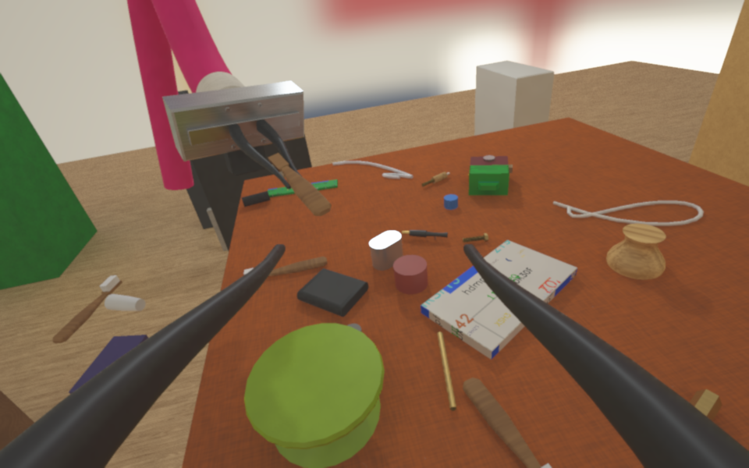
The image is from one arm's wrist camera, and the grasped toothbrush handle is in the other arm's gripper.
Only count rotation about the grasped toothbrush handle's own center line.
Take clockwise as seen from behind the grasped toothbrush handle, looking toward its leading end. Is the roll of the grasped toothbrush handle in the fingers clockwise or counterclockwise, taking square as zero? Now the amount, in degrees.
Clockwise, 13°
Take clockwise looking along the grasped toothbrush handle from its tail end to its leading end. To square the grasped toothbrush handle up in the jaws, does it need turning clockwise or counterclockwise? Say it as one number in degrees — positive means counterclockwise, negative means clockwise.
13
